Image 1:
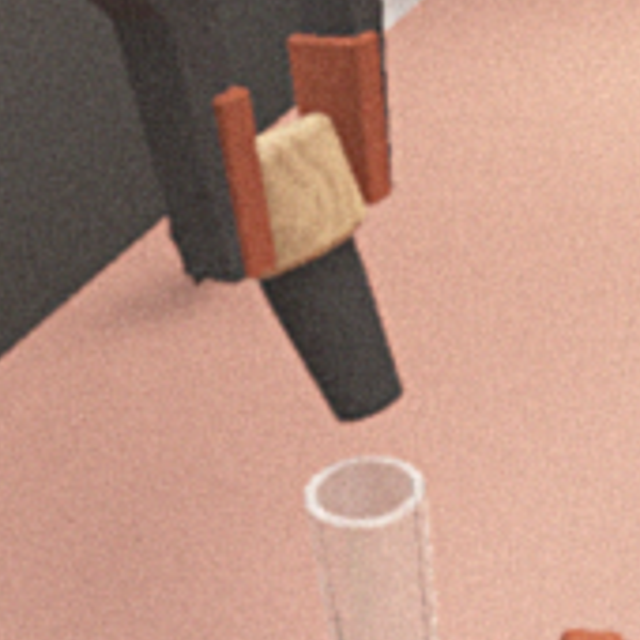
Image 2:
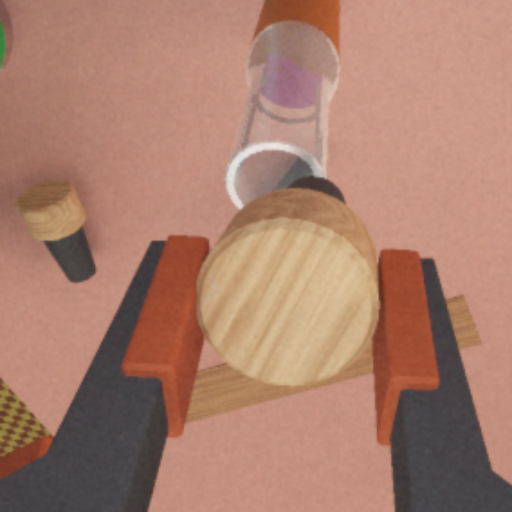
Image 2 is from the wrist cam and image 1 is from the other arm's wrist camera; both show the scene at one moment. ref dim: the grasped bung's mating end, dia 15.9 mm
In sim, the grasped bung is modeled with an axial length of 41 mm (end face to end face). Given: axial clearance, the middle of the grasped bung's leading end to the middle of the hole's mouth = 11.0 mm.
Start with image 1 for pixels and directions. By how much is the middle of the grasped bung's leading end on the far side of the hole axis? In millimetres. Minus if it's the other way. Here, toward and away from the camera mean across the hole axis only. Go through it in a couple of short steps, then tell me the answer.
Image 1: tip at [369, 403], hole at [364, 488]
Image 2: tip at [313, 208], hole at [275, 185]
Let g be the gap along the axis, d the offset away from image 1's camera, and s the offset to the right in image 1
s ≈ 2.5 mm
In image 1 it looks 13.5 mm out along the axis: 0.83 g + 0.56 d - 0.01 s = 13.5
In image 2 it looks 3.0 mm out along the axis: 0.56 g - 0.59 d + 0.59 s = 3.0
Solving: g = 11.0 mm, d = 7.9 mm
Answer: 7.9

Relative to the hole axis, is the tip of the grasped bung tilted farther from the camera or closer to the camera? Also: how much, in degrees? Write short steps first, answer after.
If it were straight, the grasped bung would be seen about 60° from end-on
It's seen about 70° from end-on
Its back end leans 70 - 60 = 10° farther from the camera, so its tip points closer to the camera
Answer: closer, 10°

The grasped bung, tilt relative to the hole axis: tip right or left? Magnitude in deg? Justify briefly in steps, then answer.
Tip at [369, 403]
30 mm back along its center line: [289, 224]
If it were straight, that would be at [347, 217]
The difference has a component of 58.6 px left
At about 6.93 px/mm, that's 58.6 / 6.93 = 8.5 mm
Its back end leans asin(8.5 / 30) = 16° that way, so its tip points right
Answer: right, 16°
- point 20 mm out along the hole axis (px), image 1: [349, 379]
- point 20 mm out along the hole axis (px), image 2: [265, 249]
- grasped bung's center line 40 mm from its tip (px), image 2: [287, 304]
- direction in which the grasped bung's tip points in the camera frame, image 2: [0.00, -0.34, 0.94]
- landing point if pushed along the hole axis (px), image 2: [315, 175]
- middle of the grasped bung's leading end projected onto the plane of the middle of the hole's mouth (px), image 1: [376, 461]

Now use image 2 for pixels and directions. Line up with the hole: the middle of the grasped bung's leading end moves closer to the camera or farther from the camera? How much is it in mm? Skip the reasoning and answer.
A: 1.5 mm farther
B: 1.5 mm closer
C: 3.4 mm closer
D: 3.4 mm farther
D

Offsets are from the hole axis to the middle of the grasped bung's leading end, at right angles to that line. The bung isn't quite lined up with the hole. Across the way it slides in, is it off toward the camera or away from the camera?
toward
